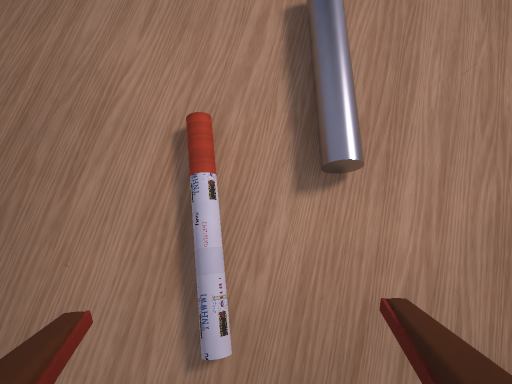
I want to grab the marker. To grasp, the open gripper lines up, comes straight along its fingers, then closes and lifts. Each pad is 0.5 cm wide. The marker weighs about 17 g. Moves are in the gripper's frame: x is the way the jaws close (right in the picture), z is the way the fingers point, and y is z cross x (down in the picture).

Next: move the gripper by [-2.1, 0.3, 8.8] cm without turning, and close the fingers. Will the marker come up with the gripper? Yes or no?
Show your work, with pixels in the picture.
Open fingertips: [128, 213] and [282, 207]
Their height above the table: 1.1 cm
Way in: clear.
The fingers overlap it by 0.8 cm from their tips.
Width at the pads: 1.4 cm
Once gripped, the pads press on it about 15° from head-on.
Weight: about 17 g
Center of mass: [206, 224]
The pads can hold that.
Answer: Yes

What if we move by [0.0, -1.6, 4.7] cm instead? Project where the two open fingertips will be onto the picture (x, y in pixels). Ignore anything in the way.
[136, 209] and [339, 201]

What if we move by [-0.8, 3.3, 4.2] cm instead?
[132, 308] and [321, 300]
